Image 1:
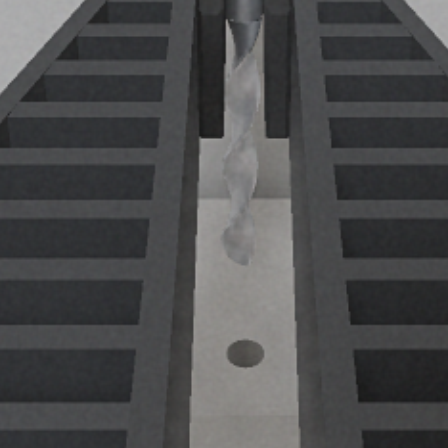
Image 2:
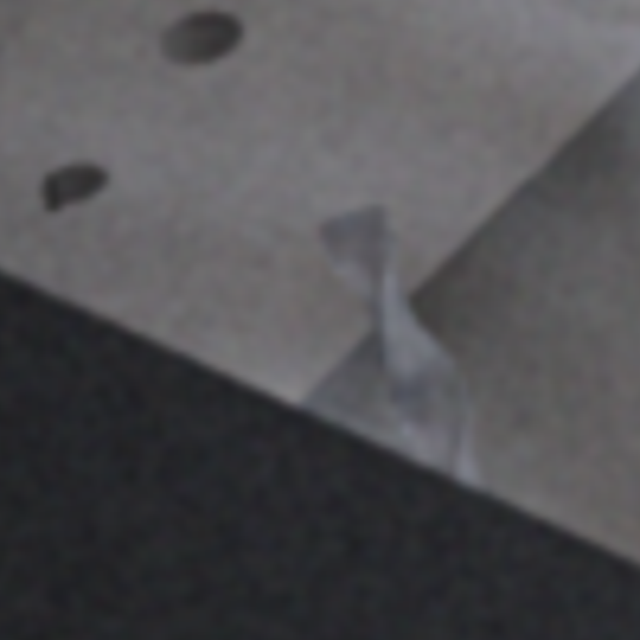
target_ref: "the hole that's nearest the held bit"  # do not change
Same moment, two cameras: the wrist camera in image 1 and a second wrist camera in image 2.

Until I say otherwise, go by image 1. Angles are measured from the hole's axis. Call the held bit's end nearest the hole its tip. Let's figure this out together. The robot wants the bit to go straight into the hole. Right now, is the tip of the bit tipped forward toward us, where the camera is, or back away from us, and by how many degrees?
Forward toward us, 2 degrees.
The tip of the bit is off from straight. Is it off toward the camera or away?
toward
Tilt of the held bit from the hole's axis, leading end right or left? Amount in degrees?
Left, 1°
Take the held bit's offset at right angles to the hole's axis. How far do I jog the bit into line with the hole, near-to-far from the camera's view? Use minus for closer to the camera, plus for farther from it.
-4 mm
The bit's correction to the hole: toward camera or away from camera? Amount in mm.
Toward camera, 4 mm.
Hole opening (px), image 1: (245, 353)
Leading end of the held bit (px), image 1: (237, 256)
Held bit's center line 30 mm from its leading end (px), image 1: (243, 37)
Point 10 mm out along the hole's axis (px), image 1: (245, 290)
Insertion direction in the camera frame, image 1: [0.00, 0.85, 0.52]
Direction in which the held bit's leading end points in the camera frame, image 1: [-0.02, 0.87, 0.50]
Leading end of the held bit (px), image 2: (351, 219)
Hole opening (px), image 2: (200, 38)
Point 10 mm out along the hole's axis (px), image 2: (269, 196)
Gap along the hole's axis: 11 mm
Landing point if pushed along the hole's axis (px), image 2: (273, 42)
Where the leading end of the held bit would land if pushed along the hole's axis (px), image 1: (237, 328)
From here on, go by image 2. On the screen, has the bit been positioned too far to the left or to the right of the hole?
It has been positioned too far to the right.
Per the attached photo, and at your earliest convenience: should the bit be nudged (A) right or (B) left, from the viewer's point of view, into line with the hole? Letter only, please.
B
